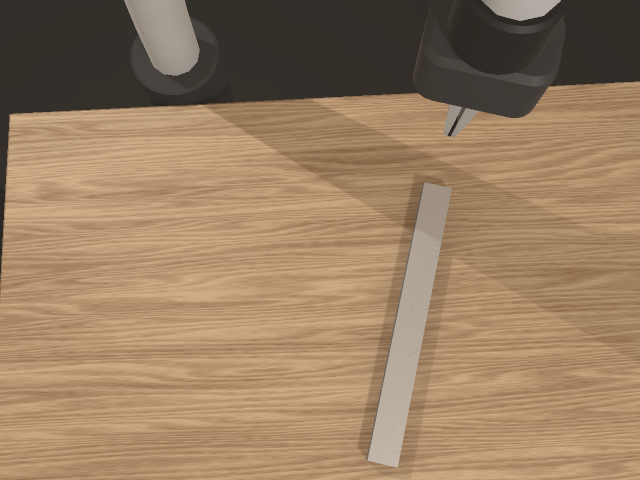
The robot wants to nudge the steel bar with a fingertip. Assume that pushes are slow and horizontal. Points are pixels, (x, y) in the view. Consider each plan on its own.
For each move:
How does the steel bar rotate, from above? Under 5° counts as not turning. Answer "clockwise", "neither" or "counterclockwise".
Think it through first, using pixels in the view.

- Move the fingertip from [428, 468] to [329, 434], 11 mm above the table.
Center of mass: [410, 319]
Looking along the push, its line passes 122 mm left of the center of mass.
Pushing on the left turns it clockwise.
Answer: clockwise

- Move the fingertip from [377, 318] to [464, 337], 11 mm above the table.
Center of mass: [410, 319]
Looking along the push, its line passes 6 mm right of the center of mass.
Pushing on the right turns it counterclockwise.
Answer: counterclockwise

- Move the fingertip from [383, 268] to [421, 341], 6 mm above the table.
Center of mass: [410, 319]
The line of the push goes through the center of mass.
That leaves almost no lever to turn it.
Answer: neither
